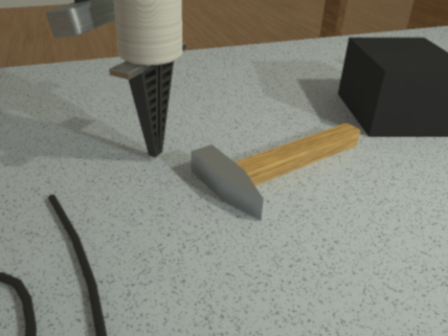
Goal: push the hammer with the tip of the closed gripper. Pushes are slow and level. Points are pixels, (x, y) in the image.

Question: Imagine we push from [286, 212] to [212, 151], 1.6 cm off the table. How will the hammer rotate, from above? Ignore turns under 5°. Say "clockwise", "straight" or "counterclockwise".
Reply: counterclockwise
